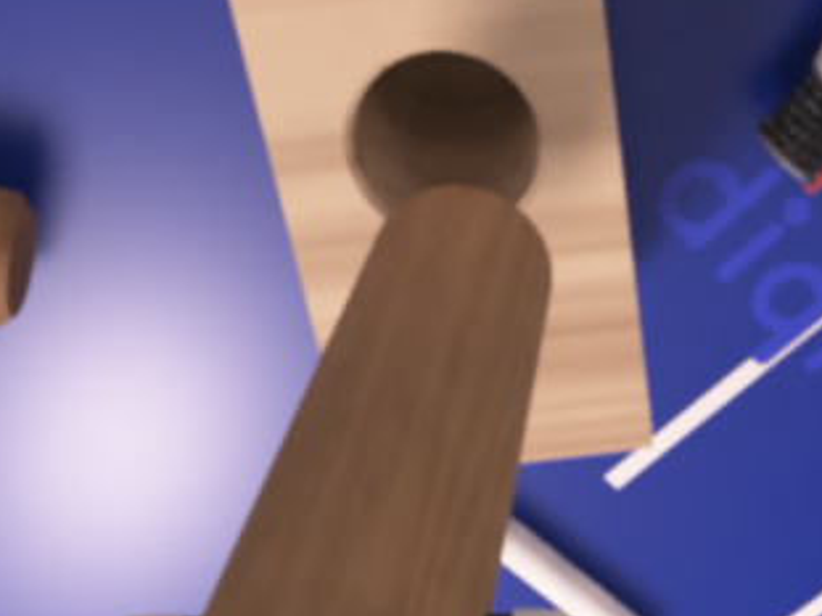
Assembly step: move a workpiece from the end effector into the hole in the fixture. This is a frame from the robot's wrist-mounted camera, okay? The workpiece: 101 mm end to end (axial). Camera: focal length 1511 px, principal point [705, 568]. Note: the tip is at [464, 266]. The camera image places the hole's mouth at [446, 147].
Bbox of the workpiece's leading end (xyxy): [391, 196, 537, 333]
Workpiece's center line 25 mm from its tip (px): [436, 356]
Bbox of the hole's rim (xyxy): [351, 52, 540, 234]
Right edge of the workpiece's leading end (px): [537, 278]
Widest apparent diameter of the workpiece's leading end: 149 px
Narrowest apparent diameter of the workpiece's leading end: 133 px
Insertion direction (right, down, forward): [-0.09, -0.59, 0.80]
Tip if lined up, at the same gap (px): [440, 194]
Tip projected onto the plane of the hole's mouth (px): [468, 215]
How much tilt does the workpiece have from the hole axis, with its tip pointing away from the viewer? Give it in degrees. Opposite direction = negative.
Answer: 1
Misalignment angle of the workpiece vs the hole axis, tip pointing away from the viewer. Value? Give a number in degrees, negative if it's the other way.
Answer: 1
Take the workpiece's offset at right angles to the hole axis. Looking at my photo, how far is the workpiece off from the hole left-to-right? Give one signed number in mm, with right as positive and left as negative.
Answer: +3.6 mm
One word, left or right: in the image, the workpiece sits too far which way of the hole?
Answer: right
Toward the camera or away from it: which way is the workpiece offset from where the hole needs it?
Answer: Away
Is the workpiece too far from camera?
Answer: Yes
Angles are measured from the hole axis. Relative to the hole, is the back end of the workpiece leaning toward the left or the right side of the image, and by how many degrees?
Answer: Toward the left side, 5 degrees
